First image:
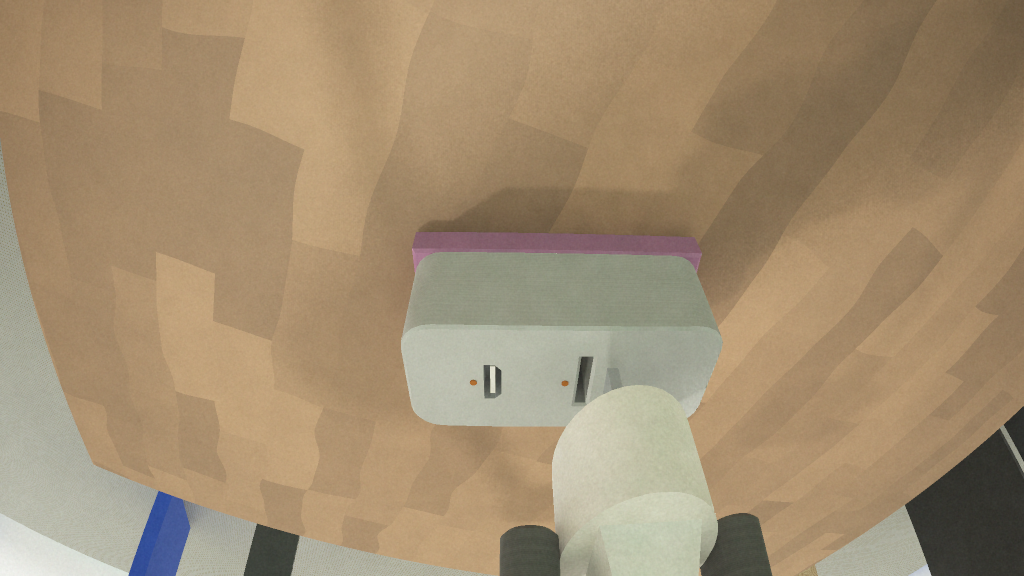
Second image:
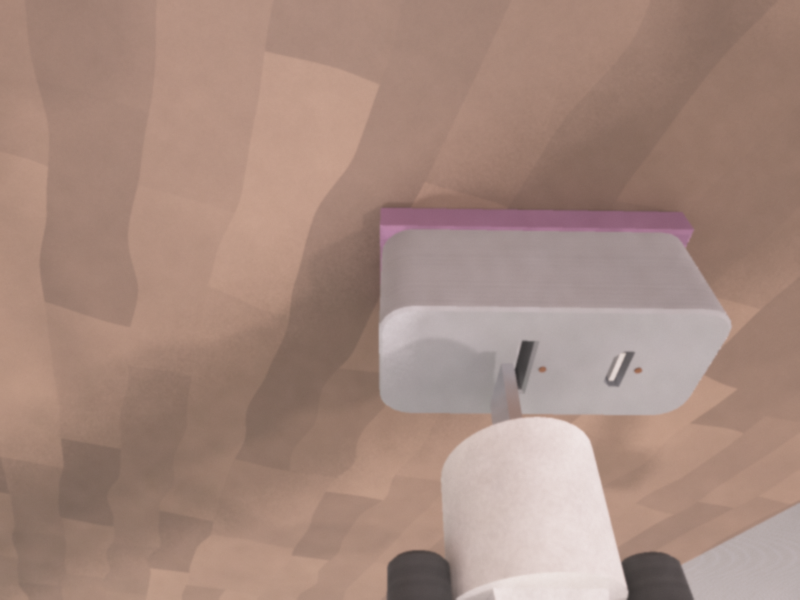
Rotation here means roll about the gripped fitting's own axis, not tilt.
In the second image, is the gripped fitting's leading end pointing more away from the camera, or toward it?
Away
